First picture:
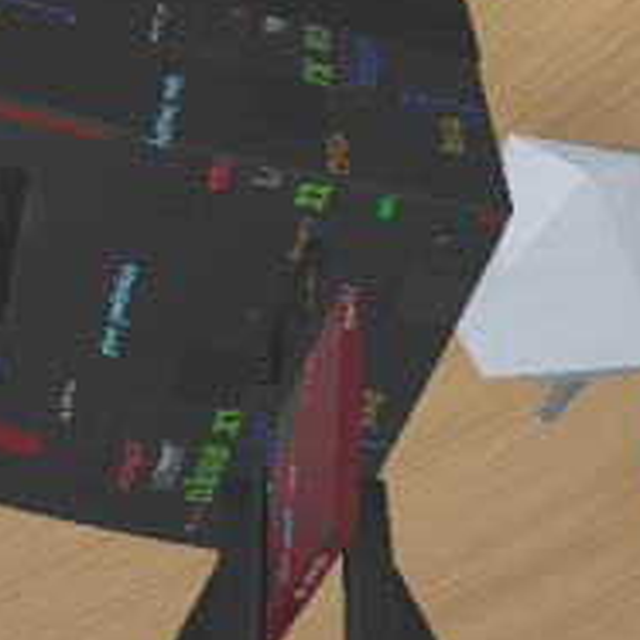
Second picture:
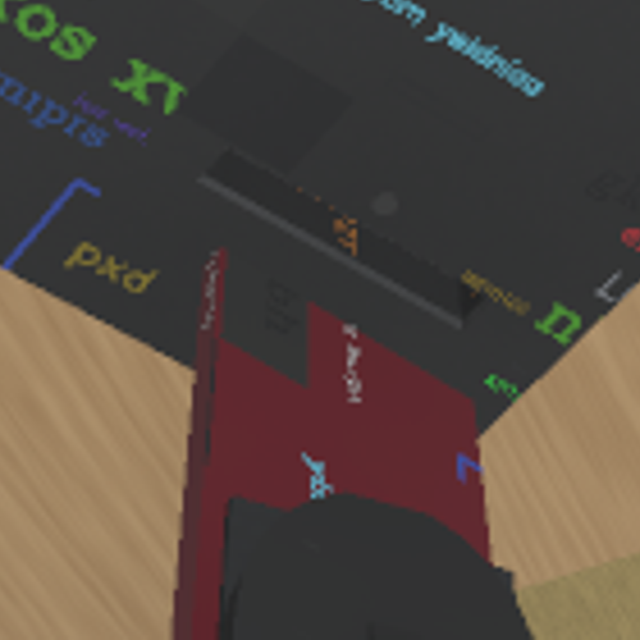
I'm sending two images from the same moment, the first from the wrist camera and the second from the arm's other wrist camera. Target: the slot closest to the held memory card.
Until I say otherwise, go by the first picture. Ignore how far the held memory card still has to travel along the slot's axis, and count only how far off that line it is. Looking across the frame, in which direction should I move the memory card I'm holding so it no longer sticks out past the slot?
To the left.
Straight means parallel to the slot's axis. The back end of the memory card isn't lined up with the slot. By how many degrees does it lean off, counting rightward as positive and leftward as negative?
-3.1°
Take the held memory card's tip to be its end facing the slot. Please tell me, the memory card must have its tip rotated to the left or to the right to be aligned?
To the left.
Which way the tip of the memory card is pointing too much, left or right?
It points too much to the right.
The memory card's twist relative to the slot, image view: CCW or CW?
CW
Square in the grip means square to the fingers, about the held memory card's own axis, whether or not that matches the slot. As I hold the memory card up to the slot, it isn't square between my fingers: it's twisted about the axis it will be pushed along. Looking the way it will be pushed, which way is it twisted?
Clockwise
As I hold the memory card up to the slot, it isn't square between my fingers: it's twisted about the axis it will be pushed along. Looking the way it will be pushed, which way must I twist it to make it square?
Counterclockwise
